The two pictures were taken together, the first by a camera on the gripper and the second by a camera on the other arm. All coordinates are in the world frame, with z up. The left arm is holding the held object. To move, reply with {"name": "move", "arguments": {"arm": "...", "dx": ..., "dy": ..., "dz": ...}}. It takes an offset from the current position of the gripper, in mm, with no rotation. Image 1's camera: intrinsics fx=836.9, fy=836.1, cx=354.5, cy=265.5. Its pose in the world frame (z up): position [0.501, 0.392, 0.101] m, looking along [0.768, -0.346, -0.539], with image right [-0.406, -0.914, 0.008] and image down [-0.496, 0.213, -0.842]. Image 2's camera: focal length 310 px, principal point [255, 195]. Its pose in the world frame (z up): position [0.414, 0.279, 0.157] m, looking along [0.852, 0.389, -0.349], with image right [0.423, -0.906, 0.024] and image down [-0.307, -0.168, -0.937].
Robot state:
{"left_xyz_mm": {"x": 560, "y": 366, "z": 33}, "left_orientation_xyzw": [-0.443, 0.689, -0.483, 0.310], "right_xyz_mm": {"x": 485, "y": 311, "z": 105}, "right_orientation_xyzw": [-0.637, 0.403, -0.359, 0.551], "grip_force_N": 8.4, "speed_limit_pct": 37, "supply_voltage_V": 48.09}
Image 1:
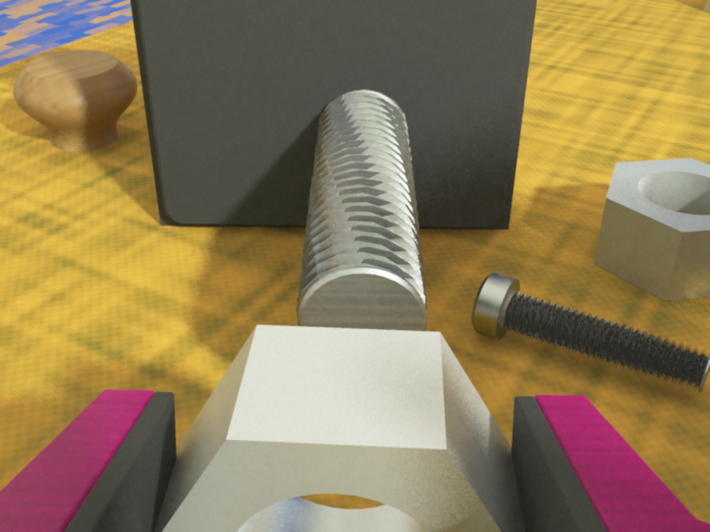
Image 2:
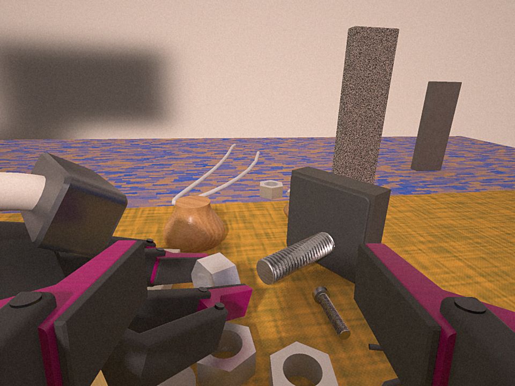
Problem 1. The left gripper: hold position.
{"name": "move", "arguments": {"arm": "left", "dx": 0, "dy": 0, "dz": 0}}
